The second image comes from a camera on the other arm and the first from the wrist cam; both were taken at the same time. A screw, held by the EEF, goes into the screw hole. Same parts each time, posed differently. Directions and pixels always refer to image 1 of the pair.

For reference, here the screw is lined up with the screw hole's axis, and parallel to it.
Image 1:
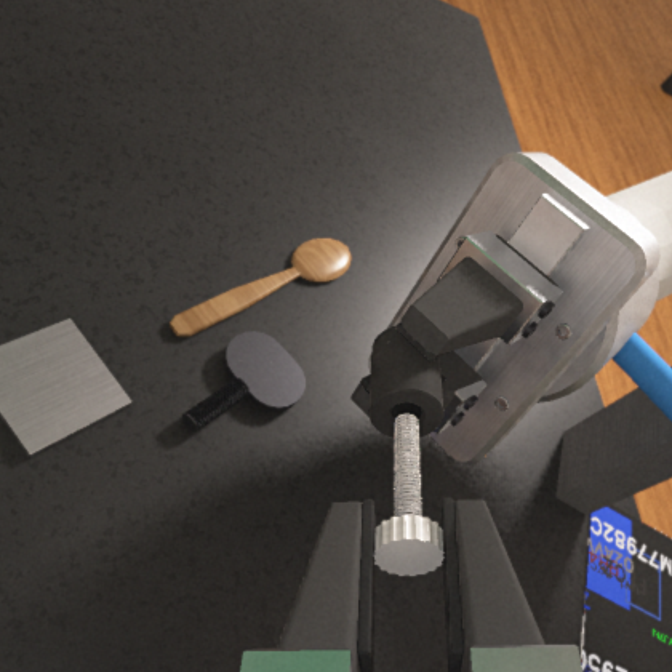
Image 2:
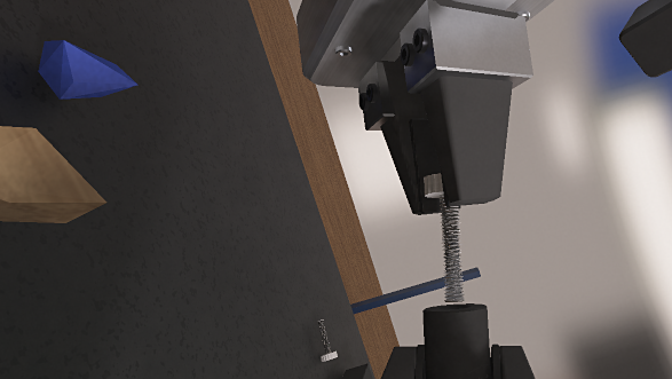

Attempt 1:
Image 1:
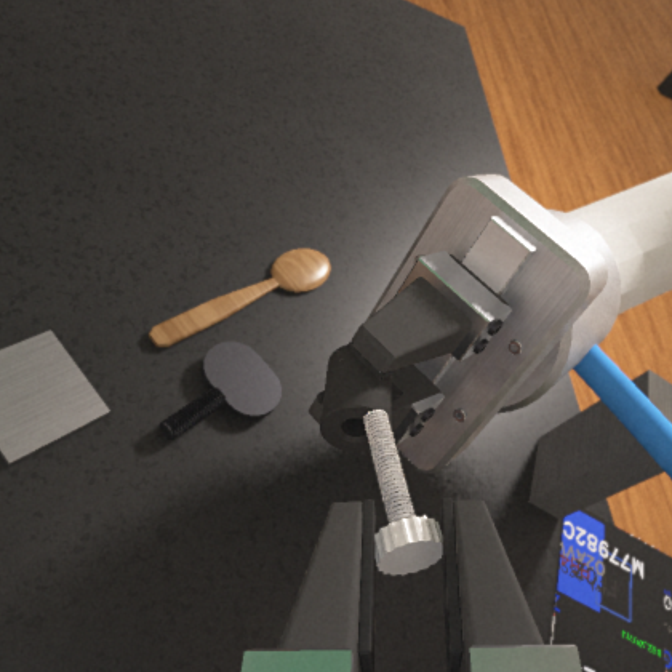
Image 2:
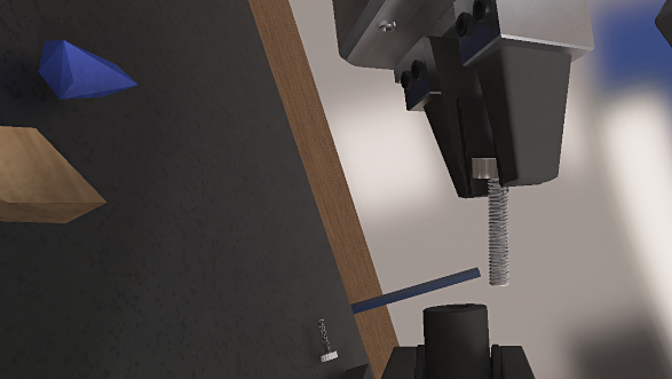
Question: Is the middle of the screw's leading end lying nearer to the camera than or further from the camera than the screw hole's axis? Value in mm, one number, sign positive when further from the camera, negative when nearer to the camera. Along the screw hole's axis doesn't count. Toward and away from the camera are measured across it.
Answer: -12
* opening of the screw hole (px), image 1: (355, 430)
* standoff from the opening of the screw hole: 6 mm

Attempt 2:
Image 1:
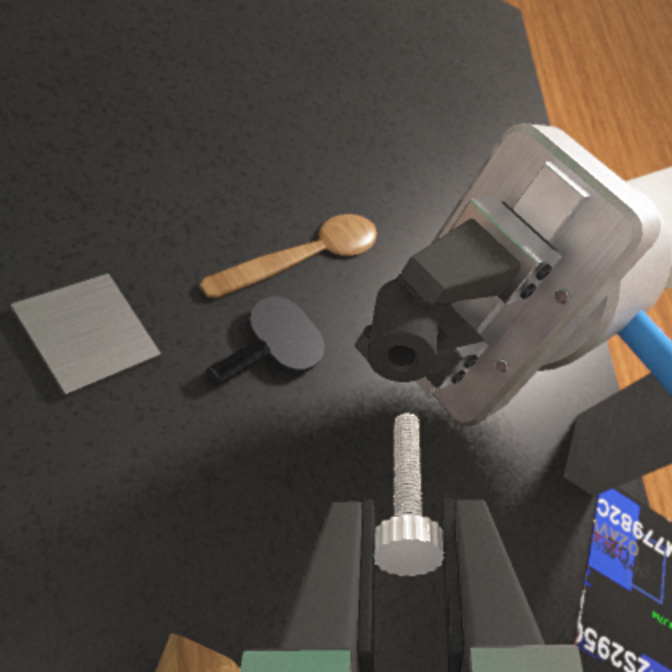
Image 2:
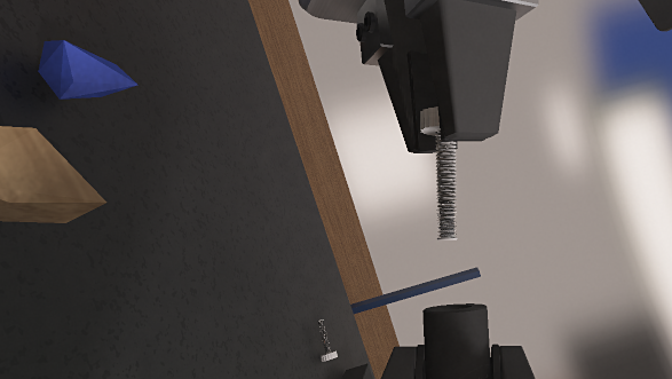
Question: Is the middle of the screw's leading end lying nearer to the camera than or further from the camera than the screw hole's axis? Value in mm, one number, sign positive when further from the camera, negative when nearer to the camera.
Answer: 3
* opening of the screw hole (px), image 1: (401, 358)
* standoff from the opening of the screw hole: 19 mm
